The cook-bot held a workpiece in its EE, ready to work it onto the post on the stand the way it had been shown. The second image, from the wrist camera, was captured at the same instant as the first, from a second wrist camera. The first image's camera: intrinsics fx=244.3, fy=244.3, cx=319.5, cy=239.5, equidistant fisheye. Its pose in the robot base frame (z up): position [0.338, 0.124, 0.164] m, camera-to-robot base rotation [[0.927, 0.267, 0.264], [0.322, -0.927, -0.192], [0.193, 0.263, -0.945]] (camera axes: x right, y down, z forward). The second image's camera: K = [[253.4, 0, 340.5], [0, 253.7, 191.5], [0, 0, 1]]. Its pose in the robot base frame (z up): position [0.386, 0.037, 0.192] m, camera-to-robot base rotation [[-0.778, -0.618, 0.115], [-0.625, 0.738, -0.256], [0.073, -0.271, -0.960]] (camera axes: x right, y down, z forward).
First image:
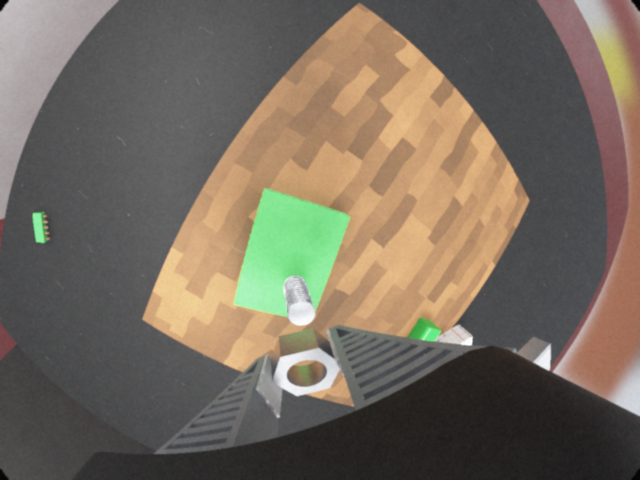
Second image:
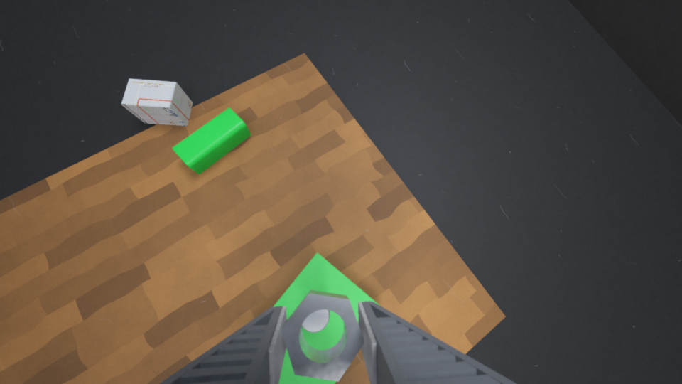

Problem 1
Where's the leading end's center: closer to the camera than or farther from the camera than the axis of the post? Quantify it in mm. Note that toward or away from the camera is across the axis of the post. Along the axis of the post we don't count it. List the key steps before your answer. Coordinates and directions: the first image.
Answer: Leading end at (302, 352), post at (301, 314)
Gap along the axis ≈ 28.5 mm
Pushed straight on, it lands at (295, 318)
Its miss has a component of 3.2 px farther from the camera
Scale that way ≈ 1.51 px/mm
Offset = 3.2 / 1.51 = 2.1 mm
Final answer: Farther, 2.1 mm

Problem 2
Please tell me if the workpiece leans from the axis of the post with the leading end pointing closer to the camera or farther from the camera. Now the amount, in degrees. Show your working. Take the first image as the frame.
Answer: If it were straight, the workpiece would be seen about 42° from end-on
It's seen about 42° from end-on
Its tail end leans 42 - 42 = 0°
Final answer: 0°
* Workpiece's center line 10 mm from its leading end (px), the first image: (305, 368)
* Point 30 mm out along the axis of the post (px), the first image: (310, 350)
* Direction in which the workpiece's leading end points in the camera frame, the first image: [-0.19, -0.26, 0.95]
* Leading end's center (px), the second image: (323, 326)
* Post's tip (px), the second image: (314, 315)
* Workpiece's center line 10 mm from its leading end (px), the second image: (323, 332)
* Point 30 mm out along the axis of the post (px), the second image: (312, 331)
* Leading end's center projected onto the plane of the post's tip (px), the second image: (322, 313)

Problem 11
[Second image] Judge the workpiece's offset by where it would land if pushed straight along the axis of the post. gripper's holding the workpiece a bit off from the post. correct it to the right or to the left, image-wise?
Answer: to the left

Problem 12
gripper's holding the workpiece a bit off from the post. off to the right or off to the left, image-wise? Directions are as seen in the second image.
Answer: to the right

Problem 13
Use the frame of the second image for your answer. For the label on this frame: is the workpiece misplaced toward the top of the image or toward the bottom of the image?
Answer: Top

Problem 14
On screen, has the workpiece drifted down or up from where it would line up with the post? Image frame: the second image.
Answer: Up
